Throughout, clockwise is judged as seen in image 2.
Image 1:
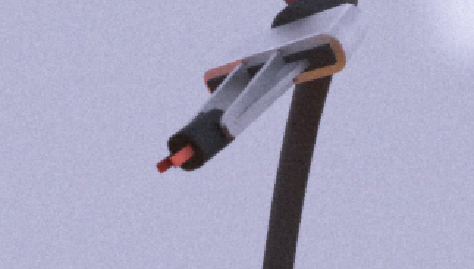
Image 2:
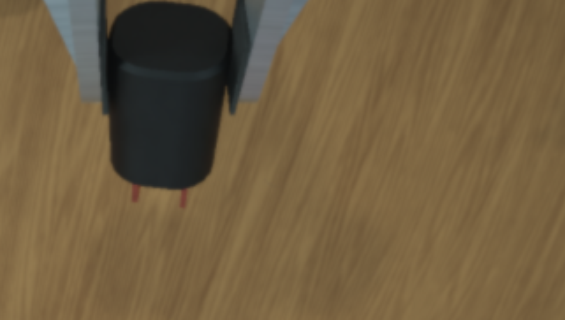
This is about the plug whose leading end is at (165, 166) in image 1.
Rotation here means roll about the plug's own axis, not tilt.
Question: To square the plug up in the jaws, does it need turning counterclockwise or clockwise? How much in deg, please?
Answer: 9° counterclockwise

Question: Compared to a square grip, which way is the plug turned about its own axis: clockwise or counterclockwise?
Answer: clockwise
